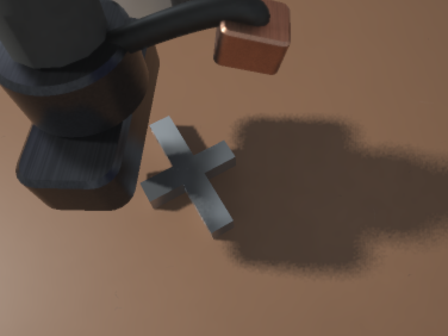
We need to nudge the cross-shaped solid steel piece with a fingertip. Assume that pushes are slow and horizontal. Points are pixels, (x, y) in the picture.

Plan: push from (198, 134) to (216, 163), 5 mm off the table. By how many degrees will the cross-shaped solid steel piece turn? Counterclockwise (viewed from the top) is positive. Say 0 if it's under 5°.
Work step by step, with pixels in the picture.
In the picture, it goes mostly down.
The center of mass is at (189, 173).
The push's line passes right of the center of mass.
Pushing down, right of the center of mass, turns it clockwise.
Answer: -19
